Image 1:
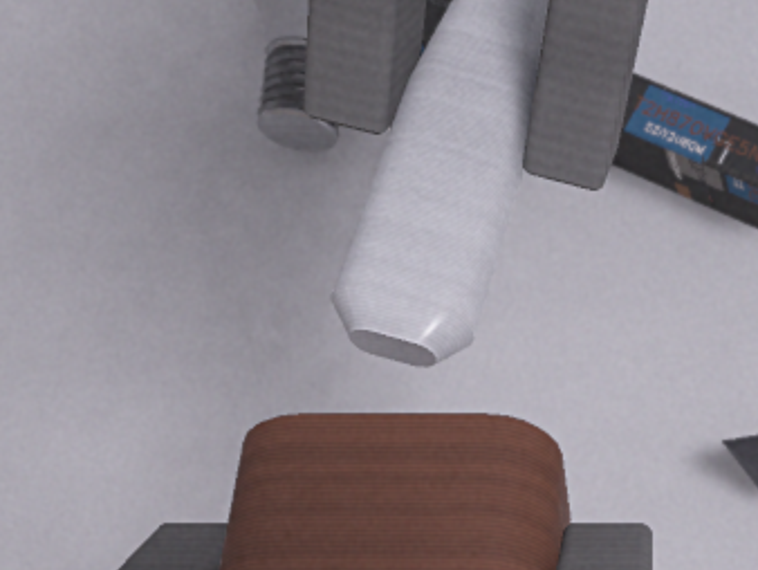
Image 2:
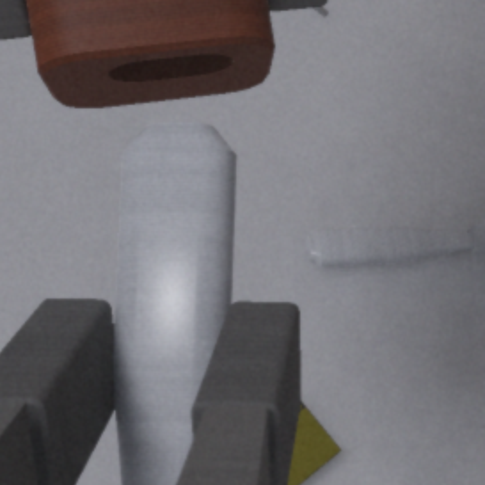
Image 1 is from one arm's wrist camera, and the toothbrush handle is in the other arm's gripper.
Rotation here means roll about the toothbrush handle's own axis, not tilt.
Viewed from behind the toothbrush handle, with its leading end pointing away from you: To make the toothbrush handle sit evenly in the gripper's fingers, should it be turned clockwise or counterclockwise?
clockwise
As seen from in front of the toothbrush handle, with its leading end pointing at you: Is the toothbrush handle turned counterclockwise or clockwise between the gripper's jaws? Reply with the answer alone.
clockwise
